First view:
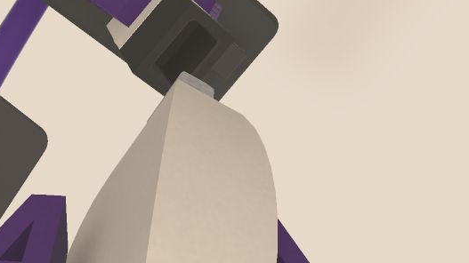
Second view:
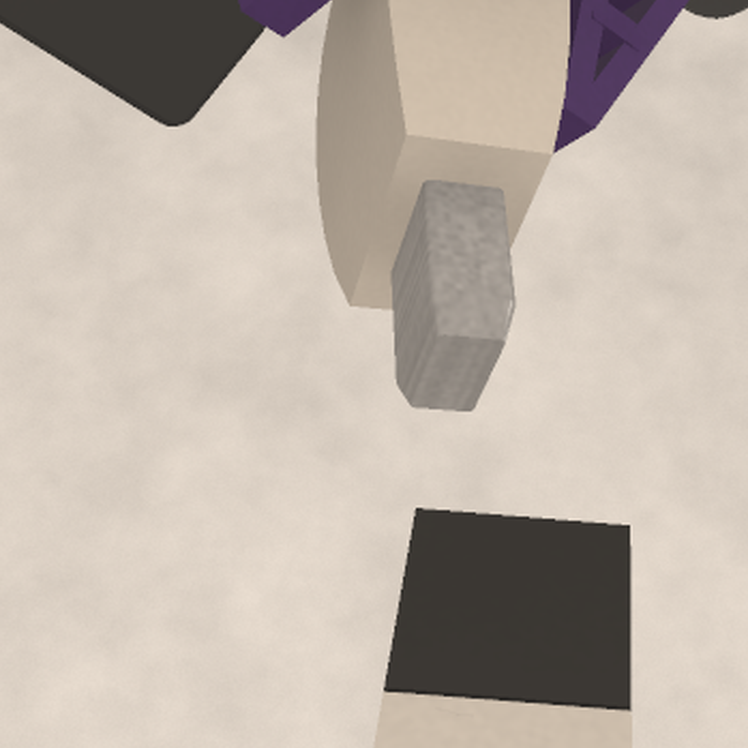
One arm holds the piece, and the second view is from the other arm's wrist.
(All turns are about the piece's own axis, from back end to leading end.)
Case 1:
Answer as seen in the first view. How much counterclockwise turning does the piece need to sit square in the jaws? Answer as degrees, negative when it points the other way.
26
